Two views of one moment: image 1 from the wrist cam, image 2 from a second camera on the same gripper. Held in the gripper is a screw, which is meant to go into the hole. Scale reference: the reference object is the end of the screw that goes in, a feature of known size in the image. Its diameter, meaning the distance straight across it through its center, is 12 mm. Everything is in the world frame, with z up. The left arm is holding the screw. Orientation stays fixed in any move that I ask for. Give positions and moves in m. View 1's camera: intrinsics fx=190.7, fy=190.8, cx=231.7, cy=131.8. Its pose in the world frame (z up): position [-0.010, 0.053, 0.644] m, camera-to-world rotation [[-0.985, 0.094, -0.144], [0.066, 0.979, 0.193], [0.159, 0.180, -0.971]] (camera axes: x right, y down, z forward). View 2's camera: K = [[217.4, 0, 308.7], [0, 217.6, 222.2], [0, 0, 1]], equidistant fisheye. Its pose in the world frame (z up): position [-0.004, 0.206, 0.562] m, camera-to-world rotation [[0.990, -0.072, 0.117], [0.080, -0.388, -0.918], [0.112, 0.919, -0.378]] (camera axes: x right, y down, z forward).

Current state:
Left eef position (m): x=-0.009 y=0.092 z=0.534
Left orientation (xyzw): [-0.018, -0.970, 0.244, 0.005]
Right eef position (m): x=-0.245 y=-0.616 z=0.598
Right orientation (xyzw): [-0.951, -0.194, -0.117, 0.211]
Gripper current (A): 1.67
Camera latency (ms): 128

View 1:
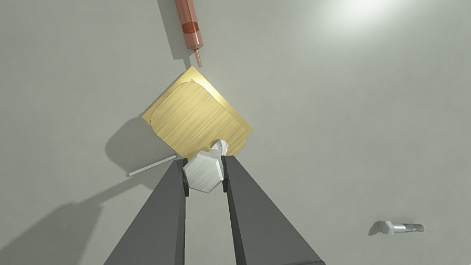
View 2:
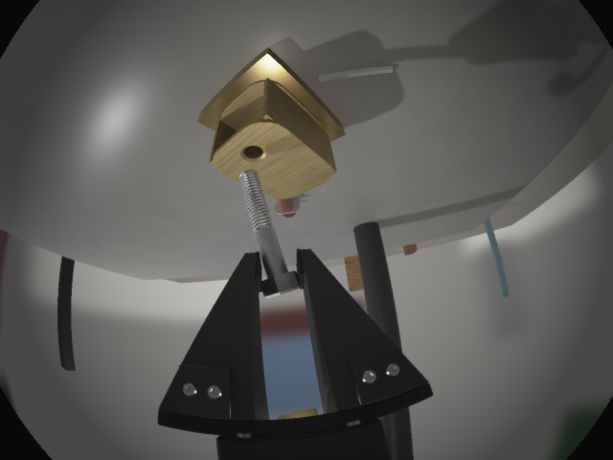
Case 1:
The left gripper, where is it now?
x=-0.009 y=0.092 z=0.534
